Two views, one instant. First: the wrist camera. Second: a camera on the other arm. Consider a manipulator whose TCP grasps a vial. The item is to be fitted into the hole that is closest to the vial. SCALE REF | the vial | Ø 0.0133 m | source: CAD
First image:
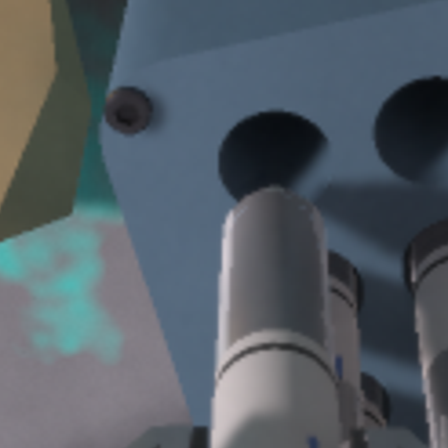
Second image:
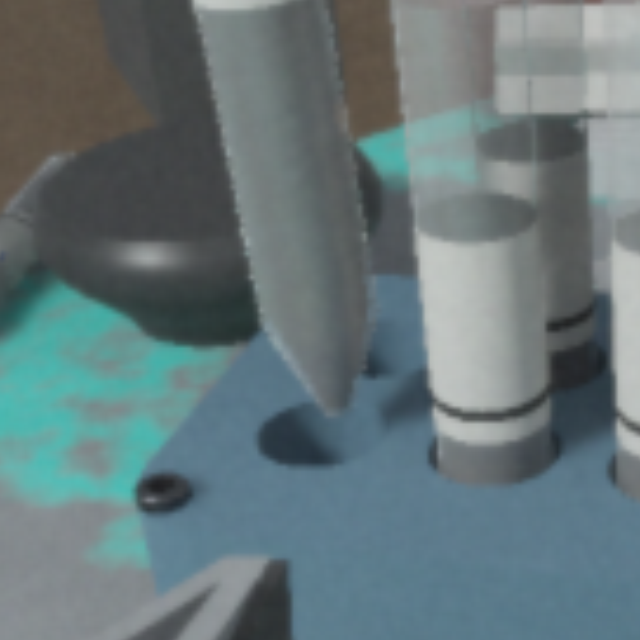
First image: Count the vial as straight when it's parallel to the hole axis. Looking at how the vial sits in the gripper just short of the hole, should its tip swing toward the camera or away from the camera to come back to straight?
Its tip should swing 4° toward the camera.
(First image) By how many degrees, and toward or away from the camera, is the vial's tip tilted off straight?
4 degrees, away from the camera.
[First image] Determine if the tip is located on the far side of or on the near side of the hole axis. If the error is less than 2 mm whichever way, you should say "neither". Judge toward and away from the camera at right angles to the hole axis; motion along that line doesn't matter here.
far side
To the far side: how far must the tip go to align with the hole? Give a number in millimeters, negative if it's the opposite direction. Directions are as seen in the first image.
-3.1
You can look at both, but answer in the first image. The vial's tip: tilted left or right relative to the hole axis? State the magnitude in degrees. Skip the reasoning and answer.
left, 1 deg
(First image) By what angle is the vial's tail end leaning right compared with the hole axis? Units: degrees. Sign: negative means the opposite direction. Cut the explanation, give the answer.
1
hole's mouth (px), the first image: (275, 163)
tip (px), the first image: (274, 197)
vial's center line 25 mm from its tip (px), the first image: (274, 283)
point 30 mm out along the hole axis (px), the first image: (273, 279)
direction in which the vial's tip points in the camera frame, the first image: [0.00, -0.57, 0.82]
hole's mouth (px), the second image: (322, 432)
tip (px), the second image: (338, 410)
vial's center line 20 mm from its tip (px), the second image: (308, 249)
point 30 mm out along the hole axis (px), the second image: (287, 194)
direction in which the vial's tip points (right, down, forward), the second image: [0.10, 0.83, 0.55]
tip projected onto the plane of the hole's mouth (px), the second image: (342, 438)
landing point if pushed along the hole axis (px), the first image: (274, 183)
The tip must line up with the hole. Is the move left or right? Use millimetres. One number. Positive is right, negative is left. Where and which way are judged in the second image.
-2.3
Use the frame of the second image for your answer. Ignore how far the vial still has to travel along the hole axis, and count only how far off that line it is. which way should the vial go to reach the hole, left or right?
left
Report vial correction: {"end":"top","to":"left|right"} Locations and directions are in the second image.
{"end":"top","to":"right"}
